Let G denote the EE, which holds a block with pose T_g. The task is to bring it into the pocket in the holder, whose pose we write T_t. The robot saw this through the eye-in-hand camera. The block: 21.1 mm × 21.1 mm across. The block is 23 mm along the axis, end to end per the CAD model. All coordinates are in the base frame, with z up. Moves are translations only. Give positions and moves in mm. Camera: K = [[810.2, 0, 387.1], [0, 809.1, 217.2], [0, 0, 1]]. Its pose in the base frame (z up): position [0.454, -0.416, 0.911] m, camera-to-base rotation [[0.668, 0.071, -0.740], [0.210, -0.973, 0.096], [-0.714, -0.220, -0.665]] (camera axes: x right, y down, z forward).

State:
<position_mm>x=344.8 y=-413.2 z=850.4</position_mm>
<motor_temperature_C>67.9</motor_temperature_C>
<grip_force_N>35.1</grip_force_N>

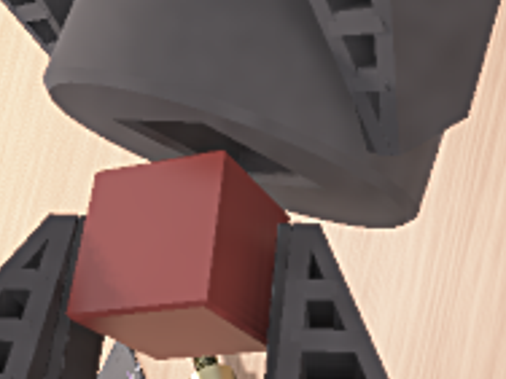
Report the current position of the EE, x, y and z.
x=344.8 y=-413.2 z=850.4
